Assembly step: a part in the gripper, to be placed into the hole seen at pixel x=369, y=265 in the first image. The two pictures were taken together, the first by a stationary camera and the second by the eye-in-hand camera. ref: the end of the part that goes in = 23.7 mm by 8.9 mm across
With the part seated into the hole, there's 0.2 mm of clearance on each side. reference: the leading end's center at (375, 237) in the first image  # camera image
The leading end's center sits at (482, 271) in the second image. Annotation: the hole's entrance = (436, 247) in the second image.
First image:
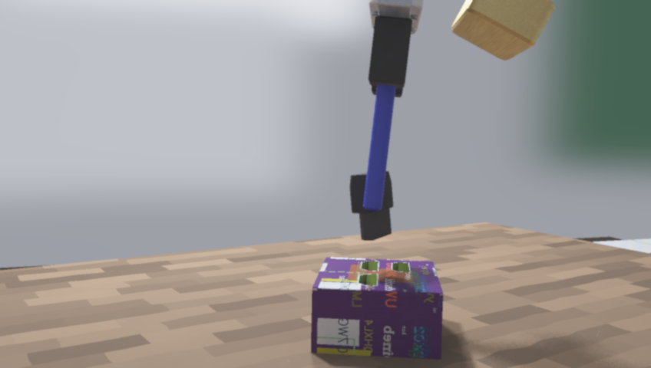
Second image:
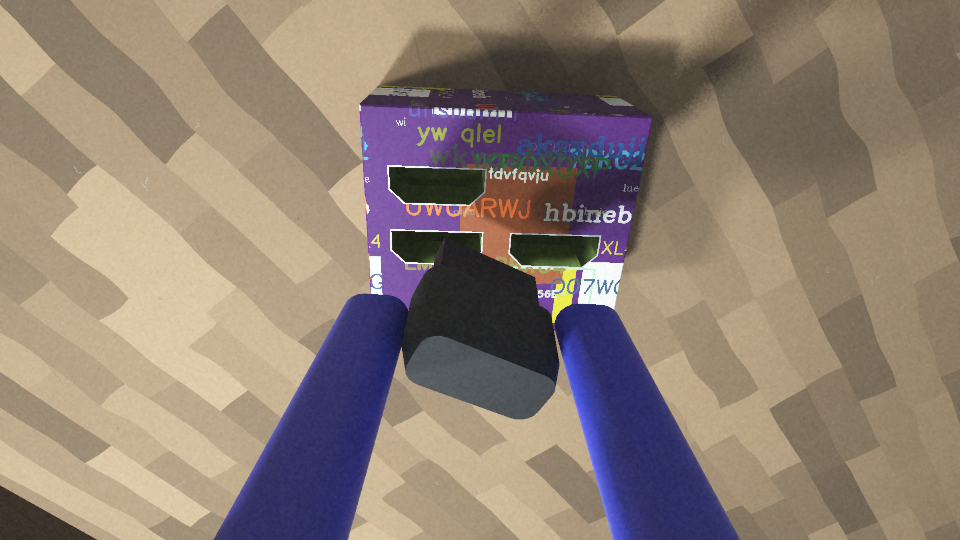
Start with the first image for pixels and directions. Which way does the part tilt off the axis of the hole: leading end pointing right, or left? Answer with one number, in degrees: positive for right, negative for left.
6
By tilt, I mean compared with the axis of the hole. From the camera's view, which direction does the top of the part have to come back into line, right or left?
Right
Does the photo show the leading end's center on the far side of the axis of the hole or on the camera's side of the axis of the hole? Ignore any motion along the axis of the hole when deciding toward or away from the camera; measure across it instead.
camera's side
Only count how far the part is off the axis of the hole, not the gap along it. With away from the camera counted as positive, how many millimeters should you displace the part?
12 mm
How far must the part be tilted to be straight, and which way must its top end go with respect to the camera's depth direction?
2 degrees, top end toward the camera
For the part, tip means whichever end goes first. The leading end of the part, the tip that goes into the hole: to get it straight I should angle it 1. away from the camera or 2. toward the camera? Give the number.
1
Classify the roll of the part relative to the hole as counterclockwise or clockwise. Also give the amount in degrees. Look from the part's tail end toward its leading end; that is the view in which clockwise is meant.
clockwise, 24°
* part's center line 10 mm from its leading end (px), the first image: (373, 219)
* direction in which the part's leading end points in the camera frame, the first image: [0.08, 1.00, 0.04]
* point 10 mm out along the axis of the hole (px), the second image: (435, 264)
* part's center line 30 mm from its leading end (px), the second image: (481, 360)
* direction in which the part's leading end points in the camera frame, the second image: [0.01, -0.56, 0.83]
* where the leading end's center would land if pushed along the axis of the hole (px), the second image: (479, 239)
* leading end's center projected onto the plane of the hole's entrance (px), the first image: (374, 270)
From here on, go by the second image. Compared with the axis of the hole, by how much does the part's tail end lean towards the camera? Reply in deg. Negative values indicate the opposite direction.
-6
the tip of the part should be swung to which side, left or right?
left
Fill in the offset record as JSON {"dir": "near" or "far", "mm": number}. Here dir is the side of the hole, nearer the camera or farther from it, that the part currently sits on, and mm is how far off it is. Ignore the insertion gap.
{"dir": "near", "mm": 3}
